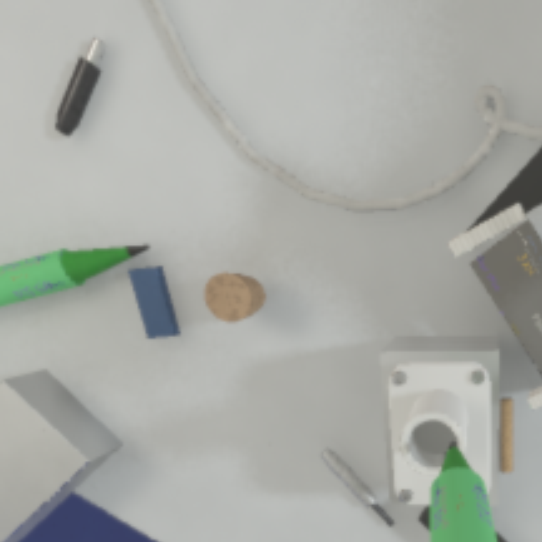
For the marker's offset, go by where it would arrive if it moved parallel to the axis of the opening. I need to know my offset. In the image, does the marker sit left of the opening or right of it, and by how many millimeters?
Right of it, 7.2 mm
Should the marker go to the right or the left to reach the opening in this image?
The left
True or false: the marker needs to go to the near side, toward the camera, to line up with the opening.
False
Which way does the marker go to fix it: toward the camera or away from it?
Away from the camera, 4.0 mm.
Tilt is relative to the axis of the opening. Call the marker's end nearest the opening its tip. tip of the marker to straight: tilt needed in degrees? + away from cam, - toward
+5°
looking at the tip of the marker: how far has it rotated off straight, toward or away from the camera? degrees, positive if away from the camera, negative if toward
-5°
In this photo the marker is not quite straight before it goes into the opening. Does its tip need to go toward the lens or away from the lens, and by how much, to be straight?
Away from the lens, 5°
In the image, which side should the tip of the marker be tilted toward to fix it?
Right
